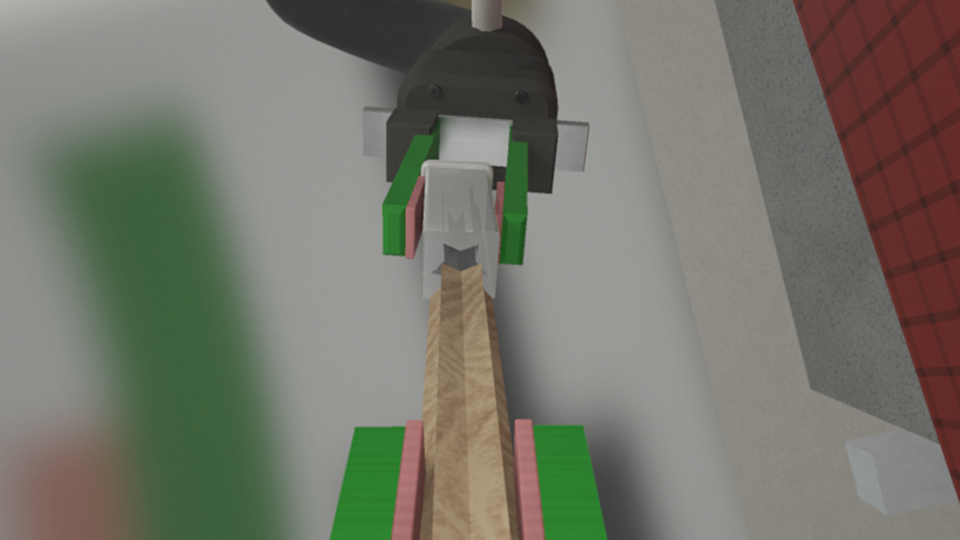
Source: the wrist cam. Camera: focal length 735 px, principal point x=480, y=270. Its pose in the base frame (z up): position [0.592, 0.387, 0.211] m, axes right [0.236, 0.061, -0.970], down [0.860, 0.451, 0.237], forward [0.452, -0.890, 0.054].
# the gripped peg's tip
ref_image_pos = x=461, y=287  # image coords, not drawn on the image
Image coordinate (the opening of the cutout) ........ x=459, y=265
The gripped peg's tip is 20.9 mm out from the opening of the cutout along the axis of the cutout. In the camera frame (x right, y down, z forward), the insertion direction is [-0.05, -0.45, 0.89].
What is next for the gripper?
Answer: Tilt the gripped peg's back end 6° farther from the camera, pivoting on its tip. Roll it 2° clockwise, as seen from its back end. Shift the gripped peg 4.9 mm farther from the camera. Then slide it straight in.
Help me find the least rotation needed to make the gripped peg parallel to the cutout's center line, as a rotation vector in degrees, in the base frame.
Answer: [1, 0, -6]
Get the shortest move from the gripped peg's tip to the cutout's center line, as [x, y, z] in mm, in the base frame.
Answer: [4.8, 0.0, 1.0]
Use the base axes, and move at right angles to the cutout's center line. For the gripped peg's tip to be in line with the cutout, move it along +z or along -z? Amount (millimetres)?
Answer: 1.0 mm +z
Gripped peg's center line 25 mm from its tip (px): x=462, y=334
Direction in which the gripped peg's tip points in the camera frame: [-0.04, -0.36, 0.93]
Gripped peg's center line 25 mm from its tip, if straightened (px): x=464, y=345
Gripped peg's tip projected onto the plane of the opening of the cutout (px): x=459, y=248
